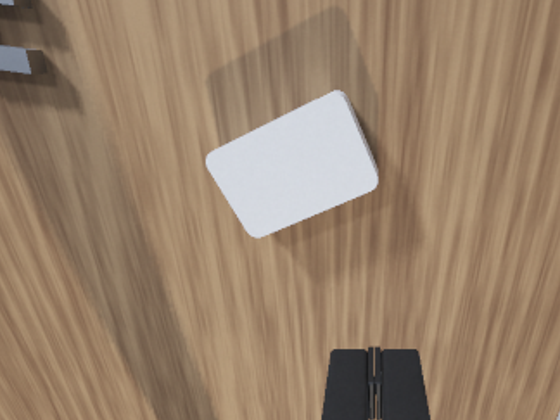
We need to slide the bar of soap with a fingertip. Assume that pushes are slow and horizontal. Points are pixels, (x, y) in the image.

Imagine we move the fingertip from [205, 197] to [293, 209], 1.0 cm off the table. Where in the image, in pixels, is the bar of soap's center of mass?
[296, 166]

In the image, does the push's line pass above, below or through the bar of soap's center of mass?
Below it

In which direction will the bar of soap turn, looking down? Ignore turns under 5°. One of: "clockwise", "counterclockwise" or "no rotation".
counterclockwise
